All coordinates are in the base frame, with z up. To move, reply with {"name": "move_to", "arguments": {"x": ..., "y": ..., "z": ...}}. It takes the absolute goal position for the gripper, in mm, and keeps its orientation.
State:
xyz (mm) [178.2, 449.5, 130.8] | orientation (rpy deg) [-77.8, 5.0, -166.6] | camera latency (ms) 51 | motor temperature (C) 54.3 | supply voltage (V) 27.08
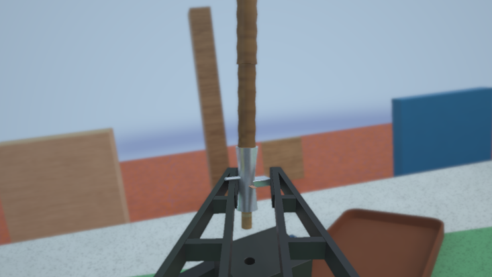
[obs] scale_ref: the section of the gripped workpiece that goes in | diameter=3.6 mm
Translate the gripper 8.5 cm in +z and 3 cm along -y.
{"name": "move_to", "arguments": {"x": 178.2, "y": 419.5, "z": 215.8}}
